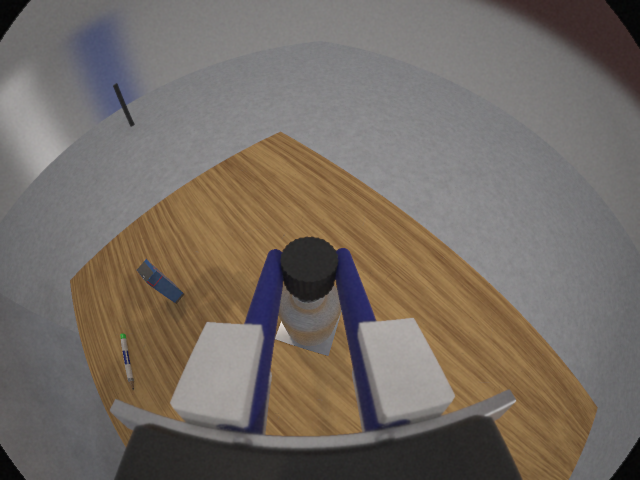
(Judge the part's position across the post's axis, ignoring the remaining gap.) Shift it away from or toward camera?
Away

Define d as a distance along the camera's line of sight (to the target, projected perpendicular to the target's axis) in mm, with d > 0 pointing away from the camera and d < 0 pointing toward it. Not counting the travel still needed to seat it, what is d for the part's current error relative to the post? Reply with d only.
-5

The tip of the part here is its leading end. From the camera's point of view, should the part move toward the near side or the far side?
Toward the far side.

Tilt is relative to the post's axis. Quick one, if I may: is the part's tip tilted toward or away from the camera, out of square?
Toward

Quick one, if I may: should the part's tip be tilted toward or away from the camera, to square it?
Away
